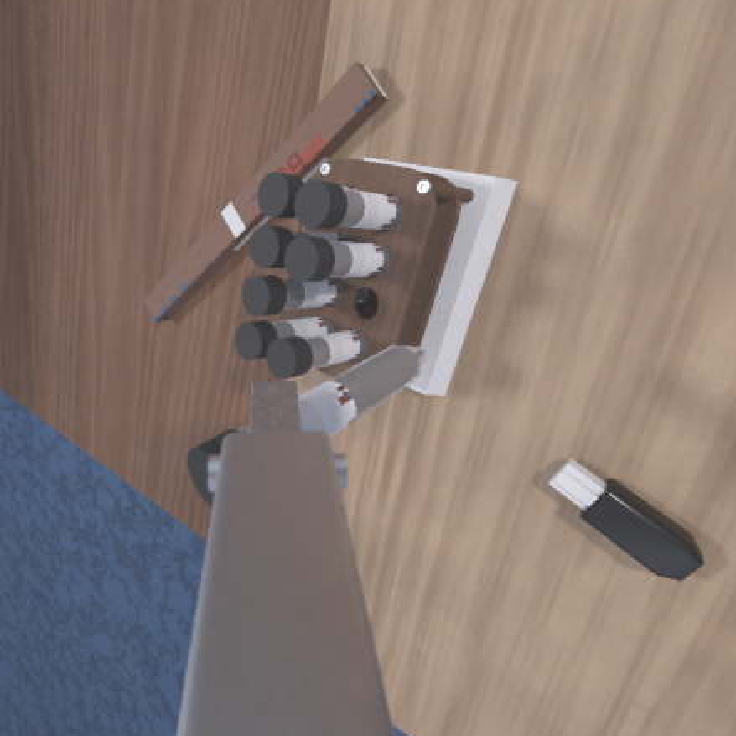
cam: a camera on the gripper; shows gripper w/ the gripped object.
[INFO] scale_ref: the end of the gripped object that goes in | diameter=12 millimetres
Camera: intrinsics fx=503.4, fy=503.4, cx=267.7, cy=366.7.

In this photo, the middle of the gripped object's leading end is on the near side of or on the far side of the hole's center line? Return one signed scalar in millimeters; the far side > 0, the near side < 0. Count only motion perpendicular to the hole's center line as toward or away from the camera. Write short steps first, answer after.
Tip at (421, 352), hole at (364, 303)
Gap along the axis ≈ 34.8 mm
Pushed straight in, it lands at (471, 339)
Its miss has a component of 100.1 px to the near side
Scale that way ≈ 2.47 px/mm
Offset = 100.1 / 2.47 = 40.5 mm
Answer: -40.5

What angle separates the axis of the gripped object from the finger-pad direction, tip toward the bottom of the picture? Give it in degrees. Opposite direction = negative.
0

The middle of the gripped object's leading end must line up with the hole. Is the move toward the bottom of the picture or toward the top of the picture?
up

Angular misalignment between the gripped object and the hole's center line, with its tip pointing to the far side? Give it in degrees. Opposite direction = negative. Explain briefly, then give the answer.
Tip at (421, 352)
30 mm back along its center line: (358, 390)
If it were straight, that would be at (362, 367)
The difference has a component of 9.8 px to the far side
At about 3.25 px/mm, that's 9.8 / 3.25 = 3.0 mm
Its back end leans asin(3.0 / 30) = 6° that way, so its tip points to the near side
Answer: -6

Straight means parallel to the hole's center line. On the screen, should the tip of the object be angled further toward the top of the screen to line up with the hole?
No
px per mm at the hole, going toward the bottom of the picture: 2.5
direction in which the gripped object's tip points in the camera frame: [0.72, -0.34, 0.60]
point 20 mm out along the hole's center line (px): (333, 306)
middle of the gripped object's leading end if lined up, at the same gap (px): (307, 309)
